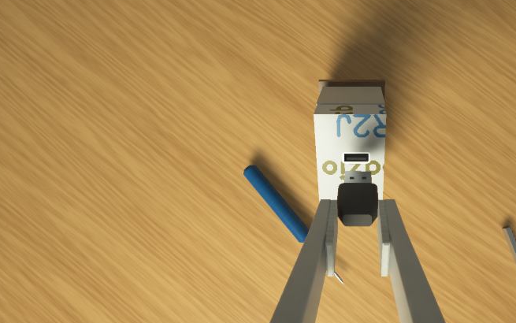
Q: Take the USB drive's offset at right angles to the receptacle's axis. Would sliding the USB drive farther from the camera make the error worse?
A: Yes
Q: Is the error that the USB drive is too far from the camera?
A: Yes
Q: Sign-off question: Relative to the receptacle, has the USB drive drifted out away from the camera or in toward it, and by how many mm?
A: Out away from the camera, 2.0 mm
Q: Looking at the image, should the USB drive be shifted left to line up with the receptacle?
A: Yes
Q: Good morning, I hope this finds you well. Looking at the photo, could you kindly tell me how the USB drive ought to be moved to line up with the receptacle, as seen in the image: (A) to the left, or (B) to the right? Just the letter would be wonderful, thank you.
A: A
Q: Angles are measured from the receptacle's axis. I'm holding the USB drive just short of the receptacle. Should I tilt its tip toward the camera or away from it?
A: Away from the camera.
